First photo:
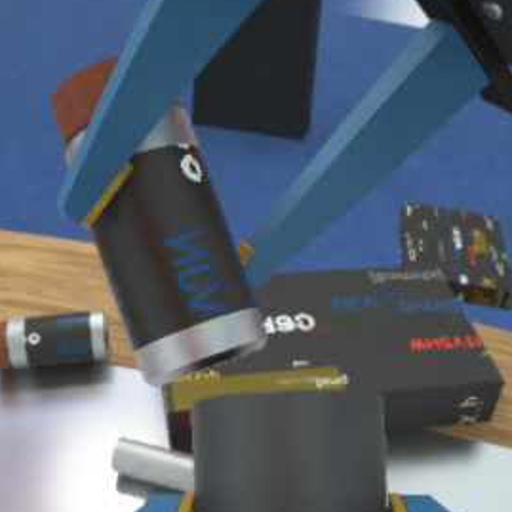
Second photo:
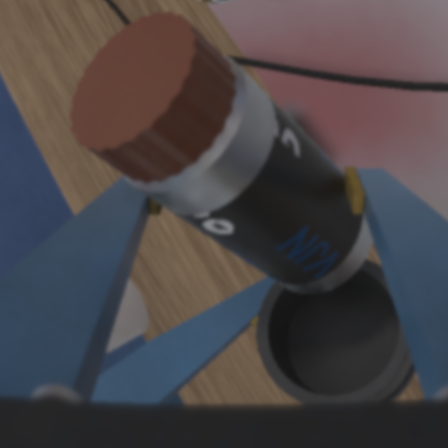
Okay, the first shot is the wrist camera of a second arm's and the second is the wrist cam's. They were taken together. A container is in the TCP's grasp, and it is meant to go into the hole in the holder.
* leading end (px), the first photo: [209, 367]
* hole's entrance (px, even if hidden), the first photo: [287, 399]
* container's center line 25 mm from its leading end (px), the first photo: [171, 262]
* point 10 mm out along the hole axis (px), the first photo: [285, 351]
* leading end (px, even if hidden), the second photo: [322, 239]
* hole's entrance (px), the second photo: [332, 329]
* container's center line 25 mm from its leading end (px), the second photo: [269, 194]
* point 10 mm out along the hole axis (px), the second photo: [326, 322]
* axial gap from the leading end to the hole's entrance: 9 mm
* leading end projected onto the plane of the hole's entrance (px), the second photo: [328, 248]
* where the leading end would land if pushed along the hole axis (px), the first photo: [210, 407]
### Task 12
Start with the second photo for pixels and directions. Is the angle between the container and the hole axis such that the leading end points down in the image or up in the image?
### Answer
down
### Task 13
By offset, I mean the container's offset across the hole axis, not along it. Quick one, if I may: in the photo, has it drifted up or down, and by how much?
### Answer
Up, 20 mm
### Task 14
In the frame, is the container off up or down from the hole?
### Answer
up
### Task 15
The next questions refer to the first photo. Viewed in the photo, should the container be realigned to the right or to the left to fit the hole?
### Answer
Right
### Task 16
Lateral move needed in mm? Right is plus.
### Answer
16 mm
